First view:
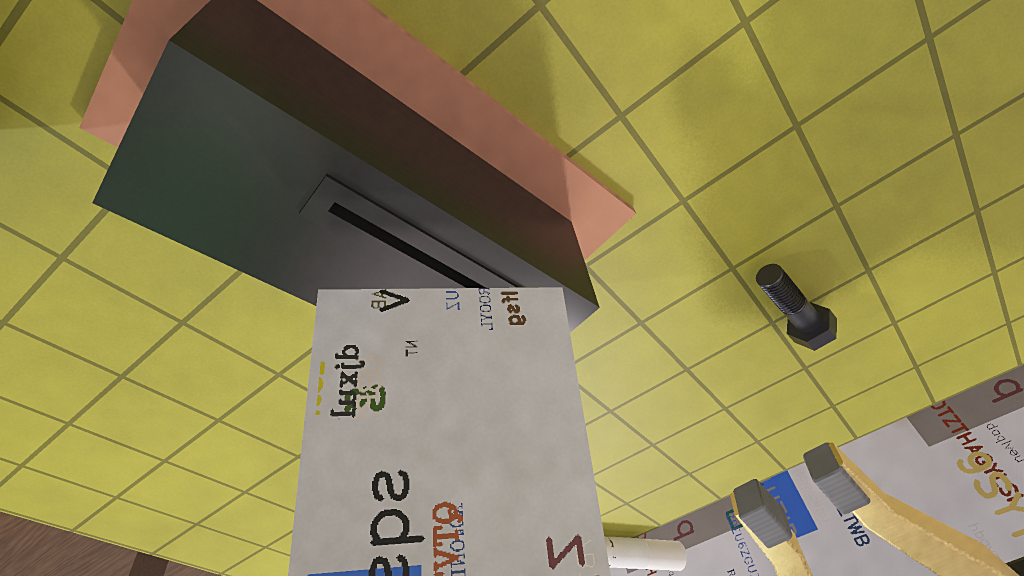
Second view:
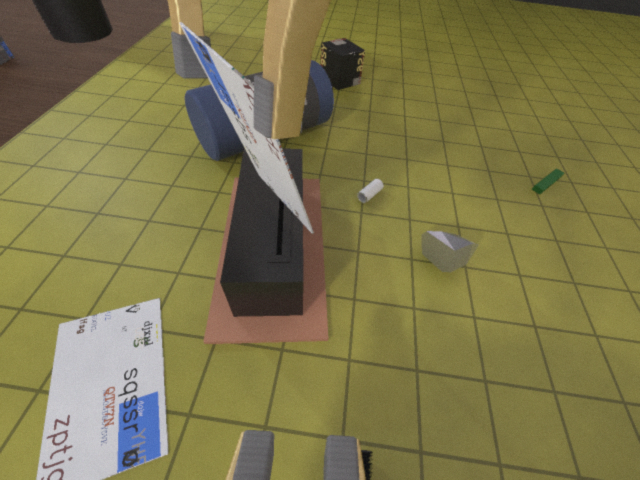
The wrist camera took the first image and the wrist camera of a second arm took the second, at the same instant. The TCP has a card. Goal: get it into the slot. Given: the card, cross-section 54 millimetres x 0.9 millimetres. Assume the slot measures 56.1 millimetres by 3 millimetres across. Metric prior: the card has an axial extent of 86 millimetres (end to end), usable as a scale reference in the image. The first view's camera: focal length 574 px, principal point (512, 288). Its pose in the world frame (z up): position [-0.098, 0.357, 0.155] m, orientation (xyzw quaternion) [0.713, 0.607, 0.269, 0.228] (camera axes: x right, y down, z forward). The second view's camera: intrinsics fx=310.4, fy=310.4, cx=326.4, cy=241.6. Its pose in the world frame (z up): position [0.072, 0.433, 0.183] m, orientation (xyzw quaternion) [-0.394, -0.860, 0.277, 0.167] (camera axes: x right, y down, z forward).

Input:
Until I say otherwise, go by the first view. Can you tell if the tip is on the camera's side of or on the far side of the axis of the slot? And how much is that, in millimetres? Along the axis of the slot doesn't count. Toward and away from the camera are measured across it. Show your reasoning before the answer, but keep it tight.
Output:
The first view: tip at (444, 288), slot at (437, 265)
The second view: tip at (284, 202), slot at (280, 216)
Let g be the gap along the axis, d the offset away from the first view's camera, and s the offset to the right in the first view
s ≈ 1.5 mm
In the first view it looks 5.1 mm out along the axis: 0.62 g + 0.78 d - 0.01 s = 5.1
In the second view it looks 7.4 mm out along the axis: 0.67 g - 0.39 d - 0.63 s = 7.4
Solving: g = 11.1 mm, d = -2.3 mm
=> Camera's side, 2.3 mm
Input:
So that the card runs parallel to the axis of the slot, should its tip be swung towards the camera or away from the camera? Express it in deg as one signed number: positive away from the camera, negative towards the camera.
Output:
16
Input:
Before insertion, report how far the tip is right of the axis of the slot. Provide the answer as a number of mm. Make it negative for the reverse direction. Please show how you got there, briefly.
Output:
Tip at (444, 288), slot at (437, 265)
Gap along the axis ≈ 11.1 mm
Pushed straight in, it lands at (443, 258)
Its miss has a component of 6.4 px right
Scale that way ≈ 4.21 px/mm
Offset = 6.4 / 4.21 = 1.5 mm
=> 1.5
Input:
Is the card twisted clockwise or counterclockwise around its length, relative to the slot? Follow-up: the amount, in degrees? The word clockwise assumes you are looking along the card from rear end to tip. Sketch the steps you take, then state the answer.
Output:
Across its tip, its midline runs from (325, 289) to (556, 287)
Matched to the slot, that would run from (339, 249) to (526, 320)
So it's rolled about 35° counterclockwise
=> Counterclockwise, 35°
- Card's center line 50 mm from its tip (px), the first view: (452, 526)
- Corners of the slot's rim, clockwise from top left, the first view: (334, 201), (527, 311), (520, 317), (327, 211)
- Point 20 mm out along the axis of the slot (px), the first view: (437, 324)
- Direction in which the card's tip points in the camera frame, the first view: [-0.09, -0.84, 0.54]
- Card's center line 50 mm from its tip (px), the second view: (253, 136)
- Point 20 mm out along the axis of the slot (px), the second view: (279, 191)
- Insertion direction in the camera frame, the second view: [-0.07, 0.61, 0.79]
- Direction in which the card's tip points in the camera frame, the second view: [0.14, 0.45, 0.88]
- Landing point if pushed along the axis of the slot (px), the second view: (285, 215)
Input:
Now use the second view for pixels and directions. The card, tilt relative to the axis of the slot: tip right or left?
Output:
Right
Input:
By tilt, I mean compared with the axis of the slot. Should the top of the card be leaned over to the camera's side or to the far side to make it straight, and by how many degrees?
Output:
To the far side, 9 degrees.
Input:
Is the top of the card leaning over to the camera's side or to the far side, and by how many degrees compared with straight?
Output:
To the camera's side, 9 degrees.
